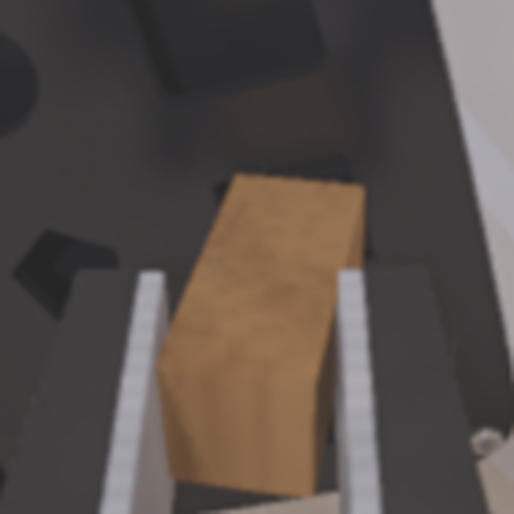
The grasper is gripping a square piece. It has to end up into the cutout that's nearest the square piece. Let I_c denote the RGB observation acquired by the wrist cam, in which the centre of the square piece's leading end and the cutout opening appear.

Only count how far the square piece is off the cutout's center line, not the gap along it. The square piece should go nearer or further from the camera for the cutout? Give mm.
Further, 1.3 mm.
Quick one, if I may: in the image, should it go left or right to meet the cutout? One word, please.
left
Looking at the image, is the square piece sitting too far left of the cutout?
No
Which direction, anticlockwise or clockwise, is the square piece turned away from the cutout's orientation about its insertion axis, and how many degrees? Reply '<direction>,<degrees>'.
clockwise,15
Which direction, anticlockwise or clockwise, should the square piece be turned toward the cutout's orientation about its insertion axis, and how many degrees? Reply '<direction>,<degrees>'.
anticlockwise,15
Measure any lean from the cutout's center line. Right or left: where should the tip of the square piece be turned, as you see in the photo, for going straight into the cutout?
left
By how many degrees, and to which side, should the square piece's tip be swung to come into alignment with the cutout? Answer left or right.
11 degrees, left
